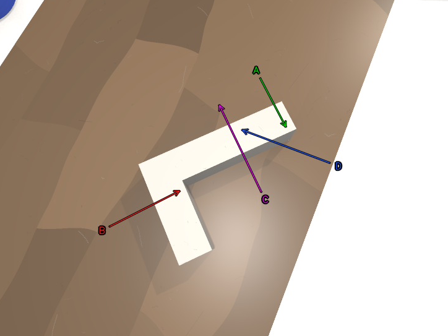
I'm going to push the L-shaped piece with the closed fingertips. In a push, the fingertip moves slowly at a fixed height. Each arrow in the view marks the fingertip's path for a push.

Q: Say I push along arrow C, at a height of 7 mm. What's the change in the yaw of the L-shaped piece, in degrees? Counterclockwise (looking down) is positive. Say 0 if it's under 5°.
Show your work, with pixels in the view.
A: The push goes from (261, 191) to (219, 105).
In the view, it goes mostly up.
The center of mass is at (208, 172).
The push's line passes right of the center of mass.
Pushing up, right of the center of mass, turns it counterclockwise.
Answer: 48
